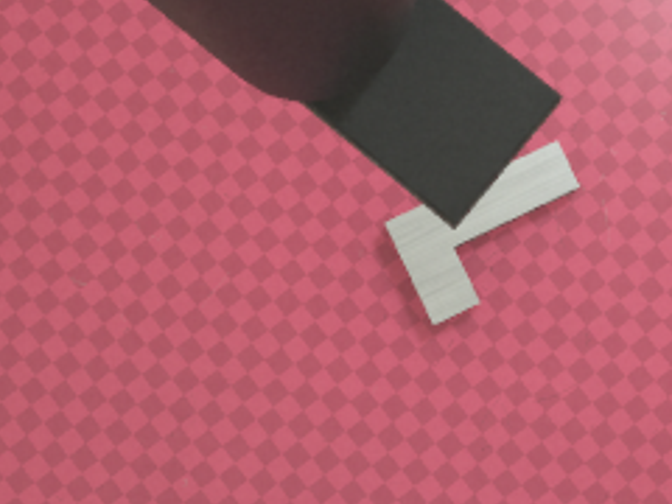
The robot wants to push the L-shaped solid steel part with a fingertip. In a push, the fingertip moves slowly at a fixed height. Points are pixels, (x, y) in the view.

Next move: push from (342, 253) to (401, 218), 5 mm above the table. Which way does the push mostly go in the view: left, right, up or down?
right

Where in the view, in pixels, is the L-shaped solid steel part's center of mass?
(472, 225)

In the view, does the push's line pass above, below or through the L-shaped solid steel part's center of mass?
Above it

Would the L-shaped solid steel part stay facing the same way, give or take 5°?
No
